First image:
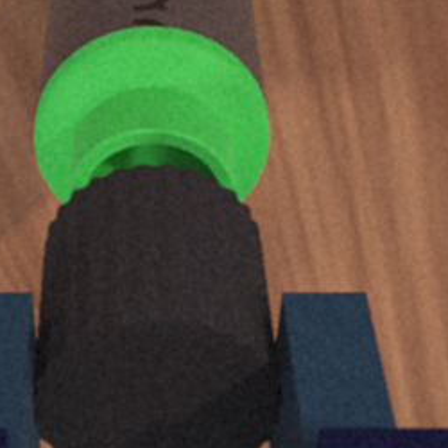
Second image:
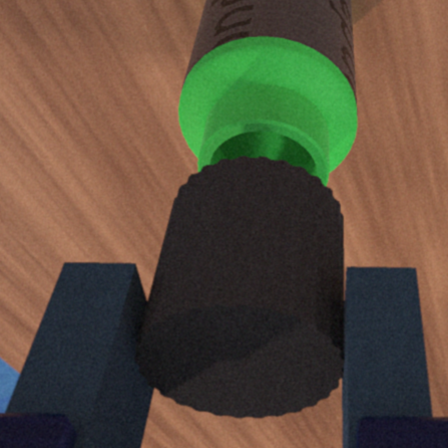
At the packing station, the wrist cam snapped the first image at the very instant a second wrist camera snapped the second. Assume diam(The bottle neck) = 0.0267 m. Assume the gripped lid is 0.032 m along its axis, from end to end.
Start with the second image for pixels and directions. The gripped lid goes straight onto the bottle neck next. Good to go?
Yes. It's lined up and straight, so push it straight on.
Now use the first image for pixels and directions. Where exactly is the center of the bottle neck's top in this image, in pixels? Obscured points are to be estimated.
(152, 203)
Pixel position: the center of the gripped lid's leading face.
(152, 253)
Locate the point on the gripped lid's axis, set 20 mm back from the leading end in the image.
(155, 347)
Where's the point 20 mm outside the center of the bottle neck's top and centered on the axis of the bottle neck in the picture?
(152, 285)
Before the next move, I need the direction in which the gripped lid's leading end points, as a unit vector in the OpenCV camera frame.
[0.00, -0.71, 0.71]
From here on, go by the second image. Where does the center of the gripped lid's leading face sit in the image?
(259, 221)
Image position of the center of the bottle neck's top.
(263, 173)
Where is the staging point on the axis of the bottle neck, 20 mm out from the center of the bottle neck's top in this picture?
(256, 247)
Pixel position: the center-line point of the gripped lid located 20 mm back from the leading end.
(248, 306)
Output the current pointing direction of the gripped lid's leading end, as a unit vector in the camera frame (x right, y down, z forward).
[-0.01, -0.71, 0.70]
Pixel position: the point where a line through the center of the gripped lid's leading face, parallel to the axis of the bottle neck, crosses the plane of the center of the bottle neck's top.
(263, 175)
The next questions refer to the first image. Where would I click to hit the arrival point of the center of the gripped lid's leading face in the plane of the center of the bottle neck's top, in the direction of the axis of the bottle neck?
(152, 201)
